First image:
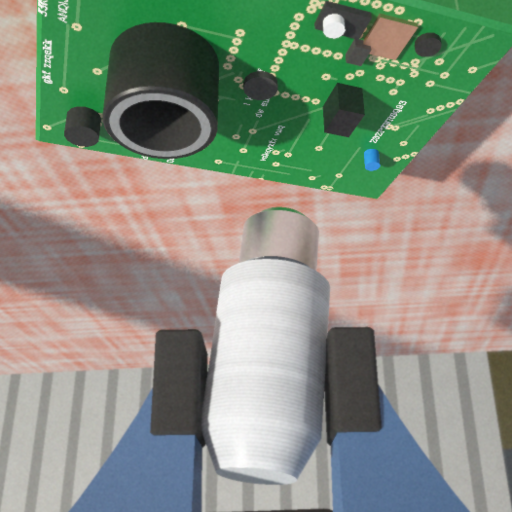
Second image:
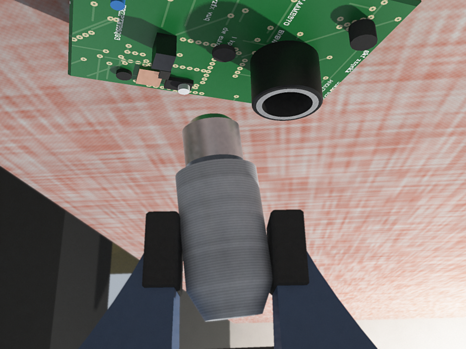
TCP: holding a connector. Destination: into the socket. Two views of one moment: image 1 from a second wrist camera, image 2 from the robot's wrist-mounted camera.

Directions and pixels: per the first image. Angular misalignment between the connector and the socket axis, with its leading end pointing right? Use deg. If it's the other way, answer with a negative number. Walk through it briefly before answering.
Leading end at (282,221)
30 mm back along its center line: (267,368)
If it were straight, that would be at (286,371)
The difference has a component of 19.2 px left
At about 5.73 px/mm, that's 19.2 / 5.73 = 3.4 mm
Its rear end leans asin(3.4 / 30) = 7° that way, so its leading end points right
=> 7

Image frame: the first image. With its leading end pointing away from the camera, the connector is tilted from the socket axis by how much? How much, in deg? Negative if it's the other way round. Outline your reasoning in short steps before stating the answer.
If it were straight, the connector would be seen about 60° from end-on
It's seen about 58° from end-on
Its rear end leans 60 - 58 = 2° toward the camera, so its leading end points away from the camera
=> 2

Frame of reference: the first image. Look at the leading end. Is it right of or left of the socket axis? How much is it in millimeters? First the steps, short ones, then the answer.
Leading end at (282,221), socket at (160,126)
Gap along the axis ≈ 12.4 mm
Pushed straight in, it lands at (280,168)
Its miss has a component of 120.8 px right
Scale that way ≈ 5.22 px/mm
Offset = 120.8 / 5.22 = 23.1 mm
=> right, 23.1 mm

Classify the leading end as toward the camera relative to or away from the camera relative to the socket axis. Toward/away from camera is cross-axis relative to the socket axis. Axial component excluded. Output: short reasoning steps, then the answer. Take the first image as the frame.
The first image: leading end at (282,221), socket at (160,126)
The second image: leading end at (209,122), socket at (287,104)
Let g be the gap along the axis, d the offset away from the first image's camera, and s the offset to the right in the first image
s ≈ 23.2 mm
In the first image it looks 15.4 mm out along the axis: 0.79 g + 0.61 d - 0.07 s = 15.4
In the second image it looks 2.7 mm out along the axis: 0.87 g - 0.47 d - 0.11 s = 2.7
Solving: g = 12.4 mm, d = 11.8 mm
=> away
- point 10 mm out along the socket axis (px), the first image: (157,172)
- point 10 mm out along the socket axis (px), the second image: (289,135)
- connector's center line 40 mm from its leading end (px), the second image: (229,279)
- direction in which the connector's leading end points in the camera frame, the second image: [-0.13, -0.94, 0.32]
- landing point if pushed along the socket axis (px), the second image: (209,80)

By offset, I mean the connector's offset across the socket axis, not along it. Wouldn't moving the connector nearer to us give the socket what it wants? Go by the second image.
No

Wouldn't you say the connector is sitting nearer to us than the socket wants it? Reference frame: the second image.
Yes

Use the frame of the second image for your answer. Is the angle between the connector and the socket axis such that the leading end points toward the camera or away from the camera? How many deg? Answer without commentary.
toward, 3°

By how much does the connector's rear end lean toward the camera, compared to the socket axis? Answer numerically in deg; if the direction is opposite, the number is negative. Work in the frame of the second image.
-3
